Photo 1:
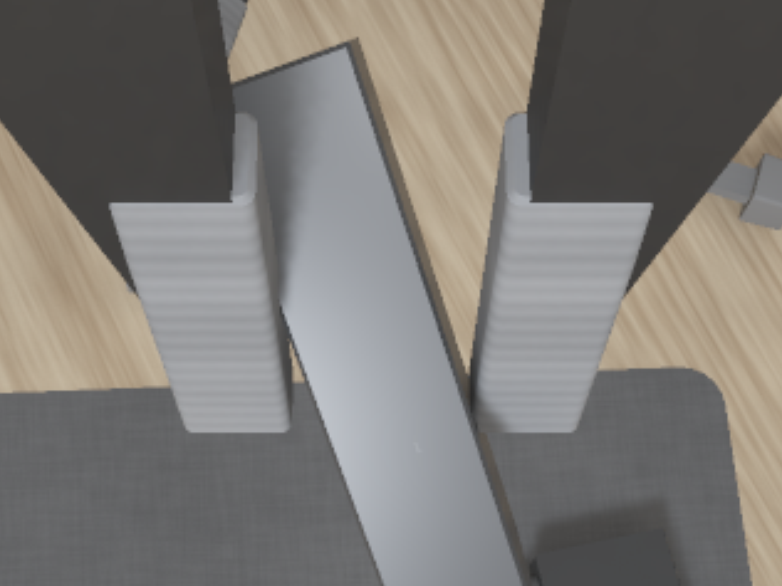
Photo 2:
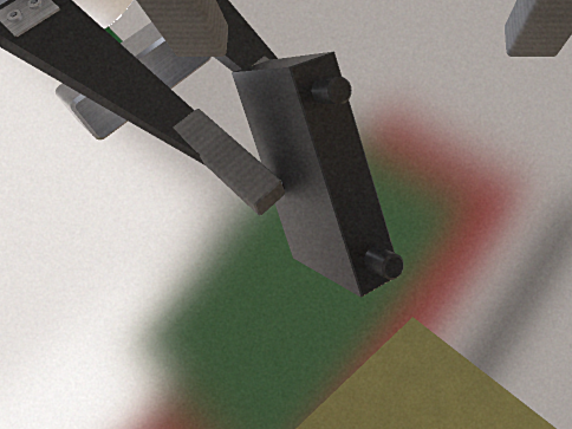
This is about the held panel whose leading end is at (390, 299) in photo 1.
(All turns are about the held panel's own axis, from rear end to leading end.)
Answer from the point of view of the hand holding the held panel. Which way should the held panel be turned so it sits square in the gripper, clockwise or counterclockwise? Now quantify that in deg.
19 degrees clockwise

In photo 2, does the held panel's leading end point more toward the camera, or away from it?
toward
